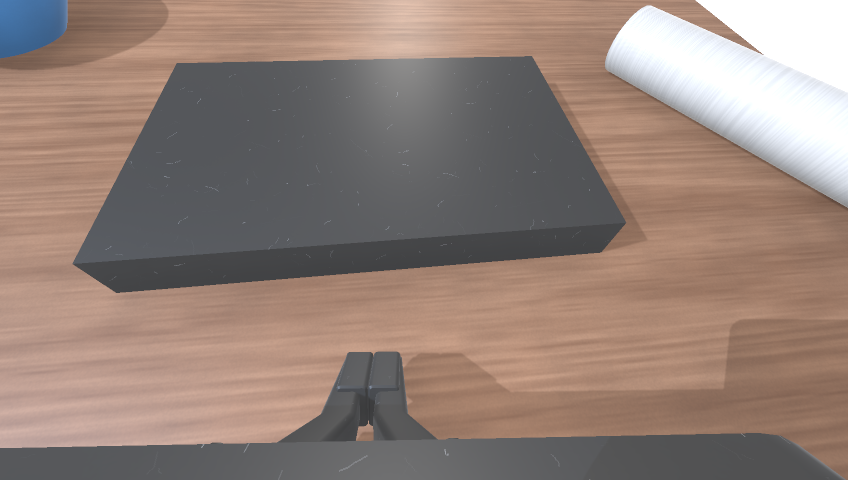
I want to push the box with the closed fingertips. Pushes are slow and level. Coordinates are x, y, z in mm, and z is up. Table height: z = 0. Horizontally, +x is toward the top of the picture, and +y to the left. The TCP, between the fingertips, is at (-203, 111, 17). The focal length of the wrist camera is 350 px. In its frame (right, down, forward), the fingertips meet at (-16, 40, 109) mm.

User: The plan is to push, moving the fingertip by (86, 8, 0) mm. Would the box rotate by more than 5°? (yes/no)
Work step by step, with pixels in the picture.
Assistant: The push goes from (373, 369) to (371, 172).
In the picture, it goes mostly up.
The center of mass is at (369, 149). Projected to the push's height, it's at (368, 139).
The push's line passes through the center of mass.
Pushing up, through the center of mass, slides it with almost no turn.
Answer: no
